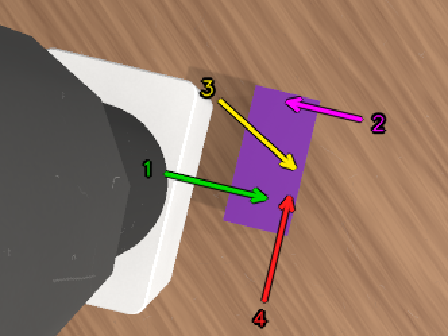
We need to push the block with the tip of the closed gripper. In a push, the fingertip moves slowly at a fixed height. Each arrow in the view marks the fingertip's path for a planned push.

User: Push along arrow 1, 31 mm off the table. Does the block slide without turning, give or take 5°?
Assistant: No

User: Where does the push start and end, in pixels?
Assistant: From [166, 174] to [264, 197]
